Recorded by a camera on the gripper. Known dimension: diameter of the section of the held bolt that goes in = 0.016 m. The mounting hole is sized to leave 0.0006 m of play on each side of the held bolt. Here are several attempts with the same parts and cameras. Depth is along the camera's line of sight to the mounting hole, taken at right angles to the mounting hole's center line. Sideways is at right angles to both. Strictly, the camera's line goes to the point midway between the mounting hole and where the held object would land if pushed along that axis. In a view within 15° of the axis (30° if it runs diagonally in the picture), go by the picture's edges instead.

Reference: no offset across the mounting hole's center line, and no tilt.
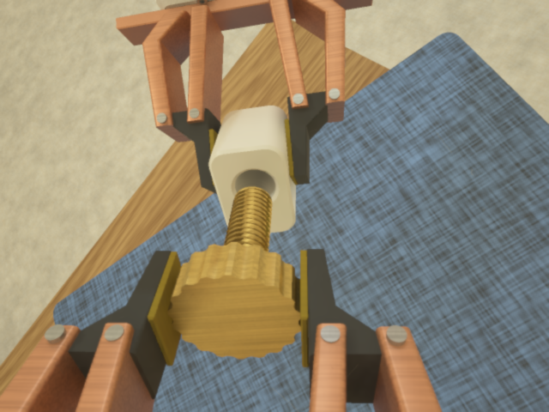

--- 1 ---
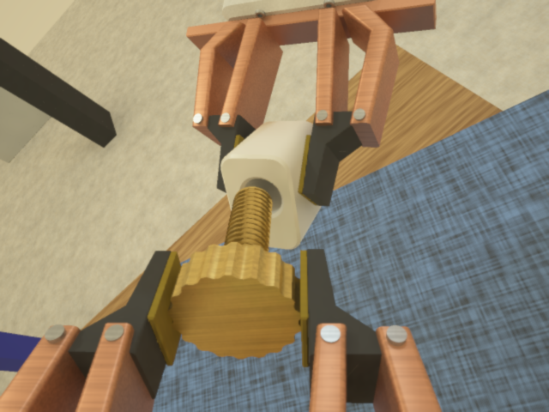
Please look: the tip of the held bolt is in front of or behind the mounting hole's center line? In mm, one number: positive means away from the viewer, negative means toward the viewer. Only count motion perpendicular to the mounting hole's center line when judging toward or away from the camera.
-0.7
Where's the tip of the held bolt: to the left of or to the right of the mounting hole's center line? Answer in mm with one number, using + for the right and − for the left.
-1.6
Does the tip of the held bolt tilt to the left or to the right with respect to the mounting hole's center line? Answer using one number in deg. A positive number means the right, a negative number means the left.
-19
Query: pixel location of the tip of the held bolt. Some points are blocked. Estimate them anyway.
(253, 201)
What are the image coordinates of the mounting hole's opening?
(261, 198)
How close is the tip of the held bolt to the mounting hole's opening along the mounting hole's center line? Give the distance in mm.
5.5 mm

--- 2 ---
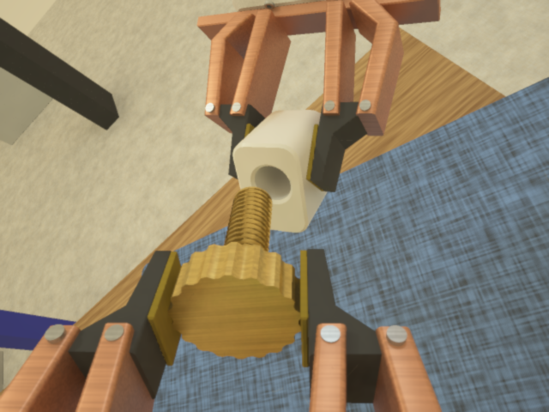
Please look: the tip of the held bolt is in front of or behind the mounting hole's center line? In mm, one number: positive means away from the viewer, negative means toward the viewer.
-2.0
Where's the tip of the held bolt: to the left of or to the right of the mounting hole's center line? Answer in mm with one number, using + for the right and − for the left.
-1.5
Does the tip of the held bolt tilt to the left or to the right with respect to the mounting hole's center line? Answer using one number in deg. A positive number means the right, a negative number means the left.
-18
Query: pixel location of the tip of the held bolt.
(253, 201)
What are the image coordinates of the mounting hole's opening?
(271, 184)
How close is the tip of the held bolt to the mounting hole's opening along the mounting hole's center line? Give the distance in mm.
17.5 mm
